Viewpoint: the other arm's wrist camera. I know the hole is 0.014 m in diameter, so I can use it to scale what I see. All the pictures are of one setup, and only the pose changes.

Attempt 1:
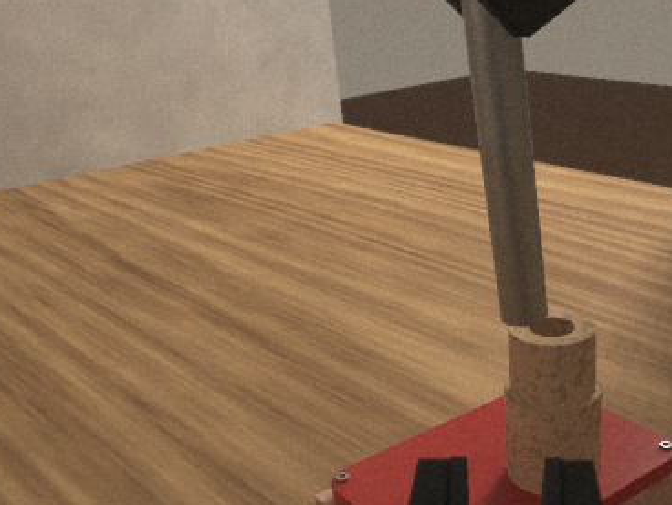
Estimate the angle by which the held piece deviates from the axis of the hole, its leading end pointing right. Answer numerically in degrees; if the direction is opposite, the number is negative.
4

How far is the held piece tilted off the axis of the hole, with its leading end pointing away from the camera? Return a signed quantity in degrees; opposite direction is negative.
3

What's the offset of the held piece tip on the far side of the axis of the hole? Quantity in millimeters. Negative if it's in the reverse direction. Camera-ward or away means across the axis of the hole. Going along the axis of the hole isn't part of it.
-10.0

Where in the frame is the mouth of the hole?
(552, 327)

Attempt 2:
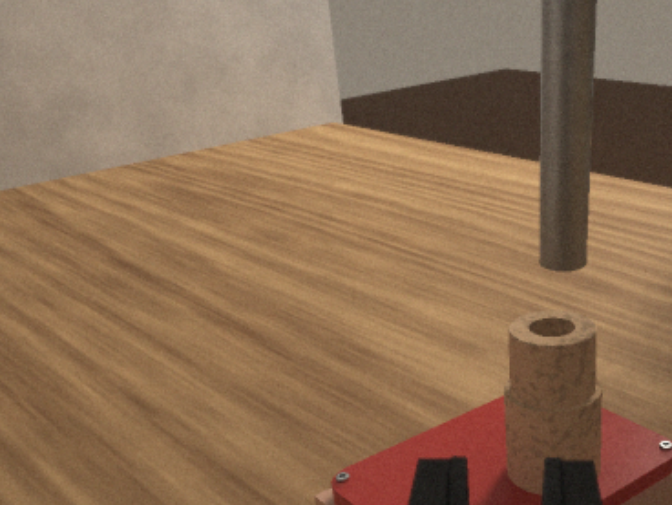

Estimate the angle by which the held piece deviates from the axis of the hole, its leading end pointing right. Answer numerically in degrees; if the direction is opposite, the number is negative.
-2

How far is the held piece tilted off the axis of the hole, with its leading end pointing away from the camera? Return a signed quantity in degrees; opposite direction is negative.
3

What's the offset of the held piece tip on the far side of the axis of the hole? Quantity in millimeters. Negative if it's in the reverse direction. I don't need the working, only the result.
-1.1

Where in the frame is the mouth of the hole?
(552, 327)

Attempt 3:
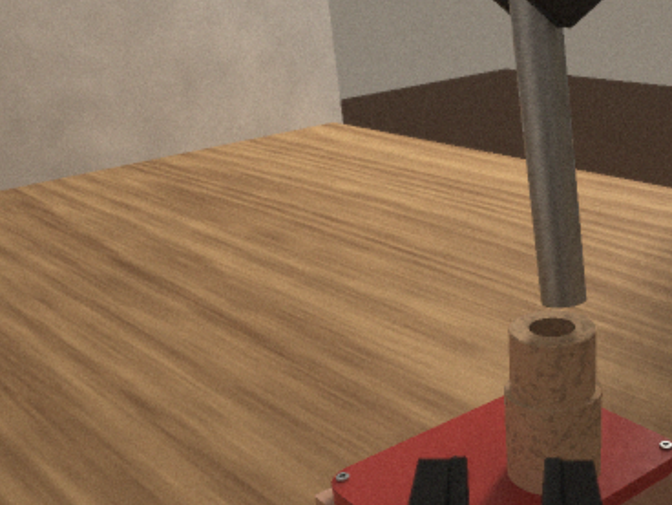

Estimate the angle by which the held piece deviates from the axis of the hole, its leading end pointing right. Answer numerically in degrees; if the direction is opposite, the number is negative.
5

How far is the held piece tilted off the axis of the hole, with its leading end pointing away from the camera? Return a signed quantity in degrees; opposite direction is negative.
-6

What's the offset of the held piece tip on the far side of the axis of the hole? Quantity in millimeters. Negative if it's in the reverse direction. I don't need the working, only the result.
2.3

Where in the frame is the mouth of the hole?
(552, 327)

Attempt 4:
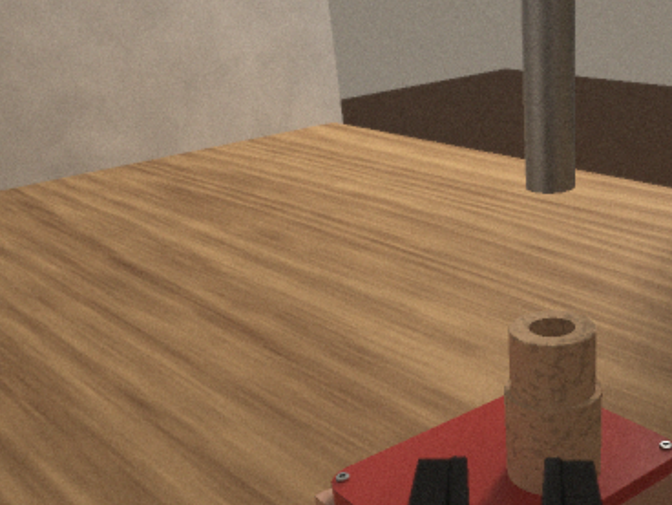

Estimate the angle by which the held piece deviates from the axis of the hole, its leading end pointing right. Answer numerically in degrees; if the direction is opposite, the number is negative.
0

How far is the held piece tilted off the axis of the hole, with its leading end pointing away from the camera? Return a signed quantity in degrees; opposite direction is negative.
0

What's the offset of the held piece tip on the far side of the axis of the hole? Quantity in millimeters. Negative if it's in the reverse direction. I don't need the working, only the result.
0.0

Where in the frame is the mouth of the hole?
(552, 327)

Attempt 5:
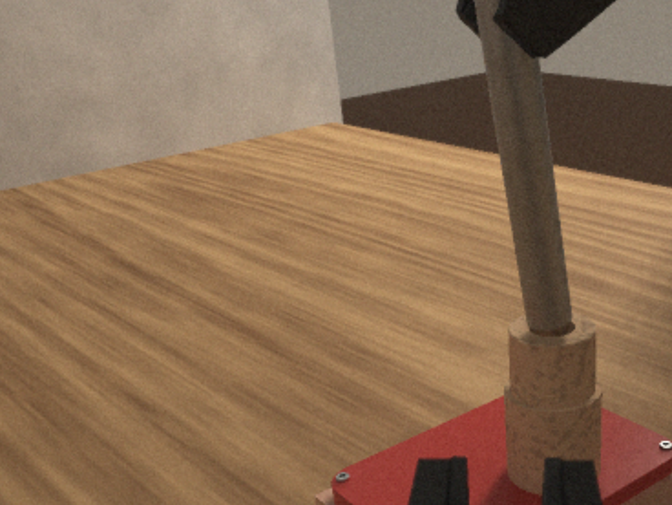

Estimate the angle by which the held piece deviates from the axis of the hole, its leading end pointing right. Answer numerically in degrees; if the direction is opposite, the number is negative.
7

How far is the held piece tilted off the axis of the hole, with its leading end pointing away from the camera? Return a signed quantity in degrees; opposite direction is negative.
6

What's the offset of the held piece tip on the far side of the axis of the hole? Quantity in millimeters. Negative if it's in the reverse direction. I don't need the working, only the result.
-2.7

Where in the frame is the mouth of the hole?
(552, 327)

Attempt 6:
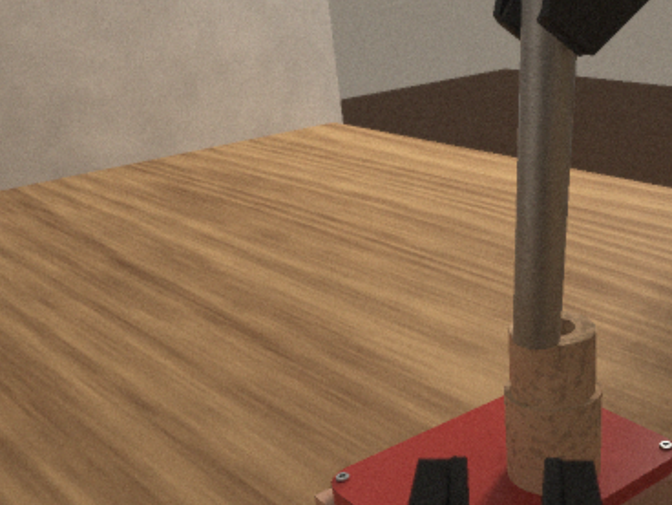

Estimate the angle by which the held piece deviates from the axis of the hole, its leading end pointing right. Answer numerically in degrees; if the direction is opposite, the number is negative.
-3

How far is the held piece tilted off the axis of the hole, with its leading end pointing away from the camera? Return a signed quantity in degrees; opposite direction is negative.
2

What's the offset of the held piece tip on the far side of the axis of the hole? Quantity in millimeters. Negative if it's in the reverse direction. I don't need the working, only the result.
-13.8

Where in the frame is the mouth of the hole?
(552, 327)

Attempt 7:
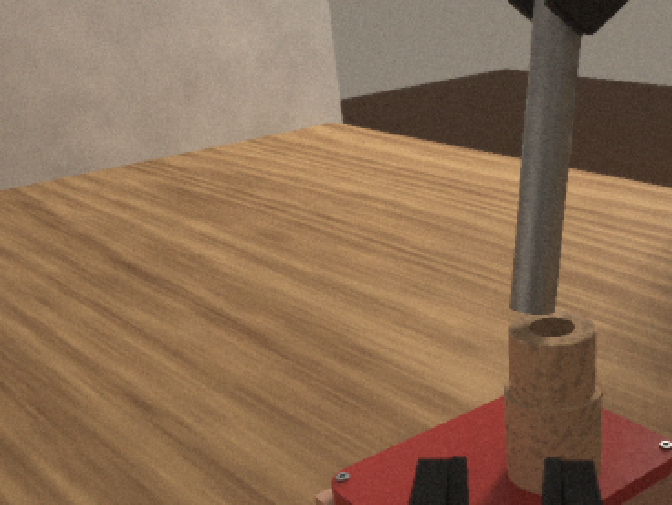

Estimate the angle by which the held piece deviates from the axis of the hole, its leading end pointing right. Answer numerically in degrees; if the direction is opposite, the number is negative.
-6

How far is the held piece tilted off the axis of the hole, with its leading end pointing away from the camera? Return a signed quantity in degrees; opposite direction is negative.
-11

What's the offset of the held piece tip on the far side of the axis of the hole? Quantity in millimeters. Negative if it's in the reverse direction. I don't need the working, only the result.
1.2

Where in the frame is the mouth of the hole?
(552, 327)

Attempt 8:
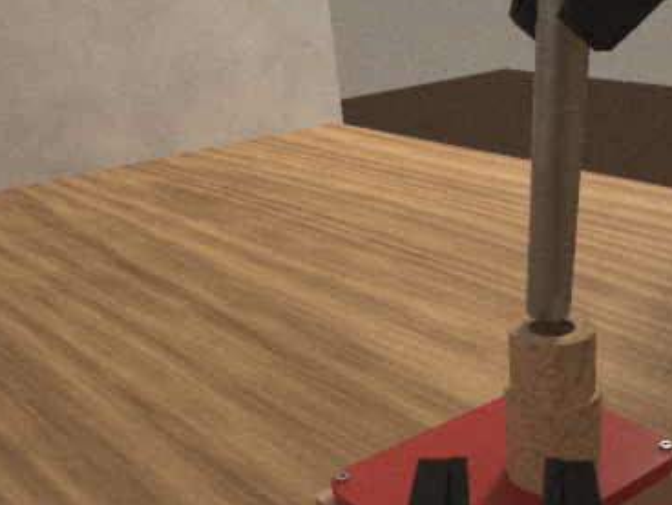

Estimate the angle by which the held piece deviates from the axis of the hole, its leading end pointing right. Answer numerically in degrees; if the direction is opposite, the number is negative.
-3

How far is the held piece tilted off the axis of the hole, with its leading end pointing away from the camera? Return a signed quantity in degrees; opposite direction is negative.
9

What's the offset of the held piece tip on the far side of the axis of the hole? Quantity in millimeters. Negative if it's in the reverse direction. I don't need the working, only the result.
5.7

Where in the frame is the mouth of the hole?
(552, 327)
